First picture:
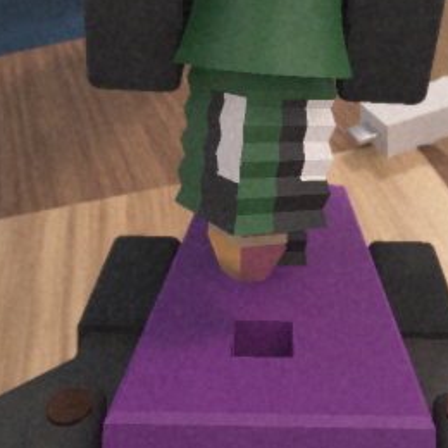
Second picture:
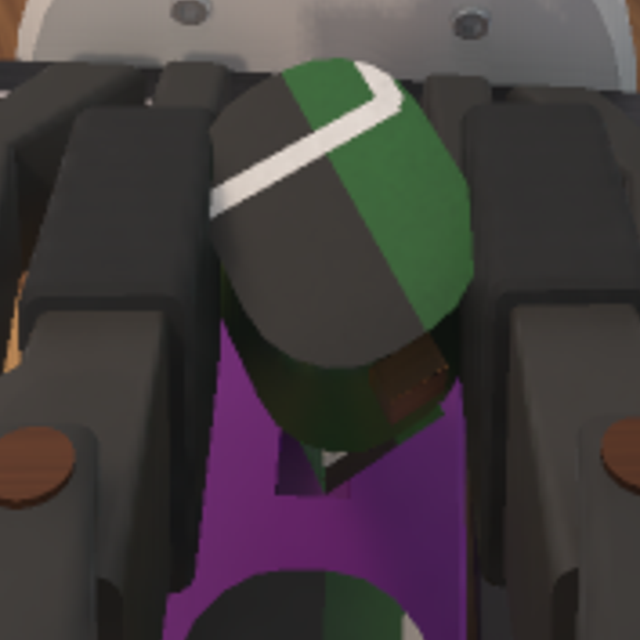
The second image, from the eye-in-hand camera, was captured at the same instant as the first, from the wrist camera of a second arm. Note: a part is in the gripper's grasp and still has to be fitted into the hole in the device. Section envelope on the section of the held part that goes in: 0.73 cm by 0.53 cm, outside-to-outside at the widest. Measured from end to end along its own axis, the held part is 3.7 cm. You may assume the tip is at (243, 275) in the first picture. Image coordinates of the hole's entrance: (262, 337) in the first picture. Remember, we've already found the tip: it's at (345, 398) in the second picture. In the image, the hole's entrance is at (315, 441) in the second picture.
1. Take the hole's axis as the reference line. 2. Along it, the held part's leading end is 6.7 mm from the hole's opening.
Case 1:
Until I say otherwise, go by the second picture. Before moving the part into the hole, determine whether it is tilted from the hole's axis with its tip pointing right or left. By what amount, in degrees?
3° right
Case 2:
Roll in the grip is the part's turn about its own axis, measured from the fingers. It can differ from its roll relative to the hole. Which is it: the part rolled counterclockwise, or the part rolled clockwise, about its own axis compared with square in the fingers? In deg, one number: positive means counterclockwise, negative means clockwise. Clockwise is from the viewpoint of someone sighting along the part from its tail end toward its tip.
29
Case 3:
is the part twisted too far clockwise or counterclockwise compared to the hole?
counterclockwise
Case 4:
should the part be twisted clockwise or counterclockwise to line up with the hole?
clockwise
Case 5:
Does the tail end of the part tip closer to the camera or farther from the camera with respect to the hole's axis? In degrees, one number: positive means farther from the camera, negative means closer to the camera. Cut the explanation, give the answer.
-2
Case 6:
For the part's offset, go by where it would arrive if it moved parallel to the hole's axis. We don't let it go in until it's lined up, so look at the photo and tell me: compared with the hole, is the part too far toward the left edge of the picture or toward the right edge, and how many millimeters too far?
Toward the right edge, 2.2 mm
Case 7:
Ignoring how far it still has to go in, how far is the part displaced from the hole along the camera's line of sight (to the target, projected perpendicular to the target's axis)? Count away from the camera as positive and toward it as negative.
+1.2 mm
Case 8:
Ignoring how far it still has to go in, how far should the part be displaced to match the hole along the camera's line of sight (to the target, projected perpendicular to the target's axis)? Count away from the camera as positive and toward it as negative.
-1.2 mm
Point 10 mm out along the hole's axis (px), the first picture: (265, 239)
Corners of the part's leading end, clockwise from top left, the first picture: (222, 270), (245, 267), (264, 279), (240, 283)
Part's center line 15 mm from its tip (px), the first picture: (255, 128)
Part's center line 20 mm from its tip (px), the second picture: (340, 303)
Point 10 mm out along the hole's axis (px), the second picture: (318, 396)
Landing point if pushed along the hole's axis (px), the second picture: (342, 428)
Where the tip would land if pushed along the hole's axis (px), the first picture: (240, 342)
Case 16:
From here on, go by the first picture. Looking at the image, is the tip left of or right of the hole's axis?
Left
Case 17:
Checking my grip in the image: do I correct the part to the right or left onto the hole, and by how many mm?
Right, 2.3 mm
